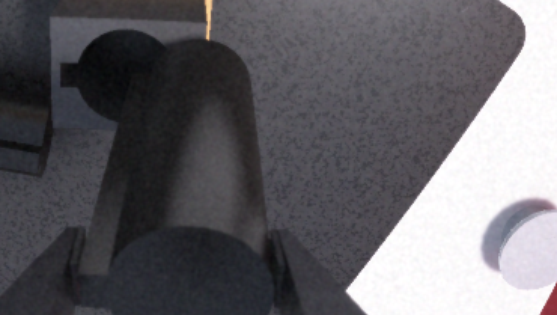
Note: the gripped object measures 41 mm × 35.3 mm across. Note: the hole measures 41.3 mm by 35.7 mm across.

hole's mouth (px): [126, 77]
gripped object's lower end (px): [200, 87]
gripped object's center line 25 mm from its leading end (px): [198, 118]
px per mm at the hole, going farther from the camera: 2.6
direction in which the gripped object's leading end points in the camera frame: [0.04, -0.54, 0.84]
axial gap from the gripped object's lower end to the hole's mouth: 3.7 mm
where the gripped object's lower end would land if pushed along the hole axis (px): [199, 83]
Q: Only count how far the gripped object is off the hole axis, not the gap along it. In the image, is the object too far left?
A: No
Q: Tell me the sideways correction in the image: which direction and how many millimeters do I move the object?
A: Left, 25.8 mm
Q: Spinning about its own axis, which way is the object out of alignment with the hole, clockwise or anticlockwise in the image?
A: It's out anticlockwise.
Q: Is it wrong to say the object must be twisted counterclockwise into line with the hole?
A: Yes
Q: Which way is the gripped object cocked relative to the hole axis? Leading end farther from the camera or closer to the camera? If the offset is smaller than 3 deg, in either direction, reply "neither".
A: neither
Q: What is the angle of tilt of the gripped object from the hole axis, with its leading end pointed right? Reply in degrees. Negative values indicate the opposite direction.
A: 2
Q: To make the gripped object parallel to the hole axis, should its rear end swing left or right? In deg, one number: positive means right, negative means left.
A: 2
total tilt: 2 deg
